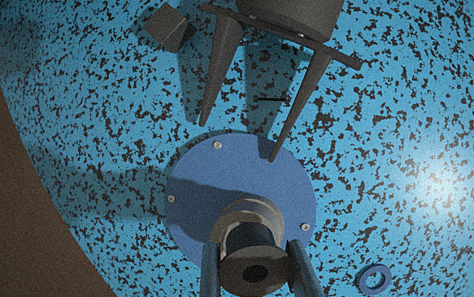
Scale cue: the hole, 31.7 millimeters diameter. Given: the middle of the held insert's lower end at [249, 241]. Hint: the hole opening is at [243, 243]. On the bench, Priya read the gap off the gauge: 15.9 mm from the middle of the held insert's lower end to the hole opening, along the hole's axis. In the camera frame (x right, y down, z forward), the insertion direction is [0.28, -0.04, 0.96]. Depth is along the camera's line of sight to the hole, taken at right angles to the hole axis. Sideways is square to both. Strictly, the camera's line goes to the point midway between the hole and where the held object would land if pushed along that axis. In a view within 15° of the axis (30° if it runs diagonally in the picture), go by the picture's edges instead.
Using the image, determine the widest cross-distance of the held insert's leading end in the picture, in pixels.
48 px

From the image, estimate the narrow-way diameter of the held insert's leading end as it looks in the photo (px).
37 px

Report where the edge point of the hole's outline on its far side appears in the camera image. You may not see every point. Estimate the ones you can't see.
[234, 262]

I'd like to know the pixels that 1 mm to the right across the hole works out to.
1.5

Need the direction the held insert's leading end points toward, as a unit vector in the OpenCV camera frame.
[0.00, -0.29, 0.96]

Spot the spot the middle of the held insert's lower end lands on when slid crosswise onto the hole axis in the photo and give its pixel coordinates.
[238, 253]

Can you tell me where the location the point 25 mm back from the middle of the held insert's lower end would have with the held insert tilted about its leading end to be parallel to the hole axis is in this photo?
[241, 259]

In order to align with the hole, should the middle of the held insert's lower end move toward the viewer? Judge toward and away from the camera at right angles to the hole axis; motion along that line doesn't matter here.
No

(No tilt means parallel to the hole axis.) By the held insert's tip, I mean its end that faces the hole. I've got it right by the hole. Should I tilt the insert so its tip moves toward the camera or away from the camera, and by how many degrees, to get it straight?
Tip away from the camera, 8°

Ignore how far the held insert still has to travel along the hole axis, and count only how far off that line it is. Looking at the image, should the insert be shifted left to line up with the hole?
Yes

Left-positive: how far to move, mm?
3.0 mm

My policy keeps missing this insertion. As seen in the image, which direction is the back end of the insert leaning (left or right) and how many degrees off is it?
Right, 20 degrees
